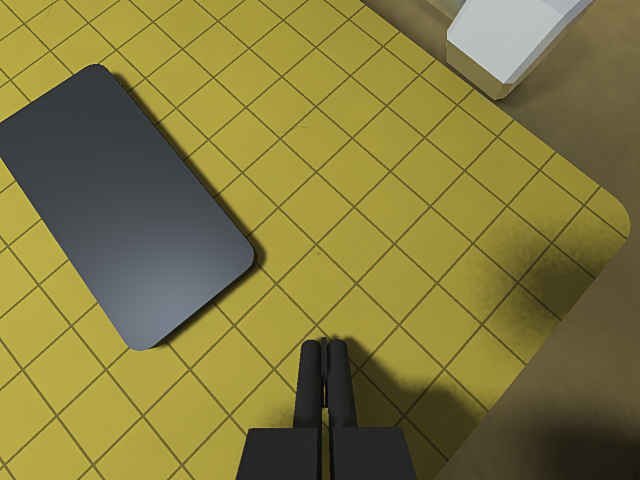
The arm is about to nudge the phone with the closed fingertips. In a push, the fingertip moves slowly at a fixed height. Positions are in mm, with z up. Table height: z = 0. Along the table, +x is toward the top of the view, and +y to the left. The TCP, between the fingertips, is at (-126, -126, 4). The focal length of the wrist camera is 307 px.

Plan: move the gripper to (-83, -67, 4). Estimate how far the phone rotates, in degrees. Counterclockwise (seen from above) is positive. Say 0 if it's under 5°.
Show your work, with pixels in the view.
The push goes from (324, 354) to (196, 256).
In the view, it goes mostly left.
The center of mass is at (121, 195).
The push's line passes through the center of mass.
Pushing left, through the center of mass, slides it with almost no turn.
Answer: 0
